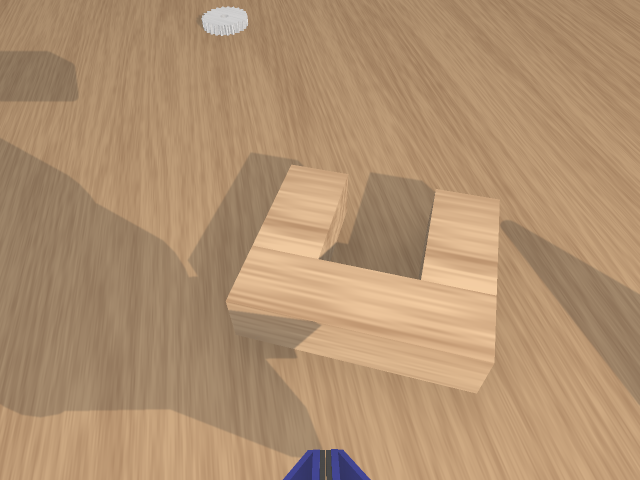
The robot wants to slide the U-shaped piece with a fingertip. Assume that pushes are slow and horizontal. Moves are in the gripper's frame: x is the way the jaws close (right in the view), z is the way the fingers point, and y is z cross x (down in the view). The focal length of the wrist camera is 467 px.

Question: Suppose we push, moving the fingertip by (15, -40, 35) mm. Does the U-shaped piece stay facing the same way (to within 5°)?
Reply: Yes

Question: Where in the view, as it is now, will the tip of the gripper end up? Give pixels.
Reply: (361, 316)

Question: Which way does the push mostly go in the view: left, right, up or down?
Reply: up

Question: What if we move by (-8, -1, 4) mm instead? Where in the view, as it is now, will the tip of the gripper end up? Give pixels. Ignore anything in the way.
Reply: (300, 453)

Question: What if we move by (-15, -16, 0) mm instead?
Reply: (276, 414)
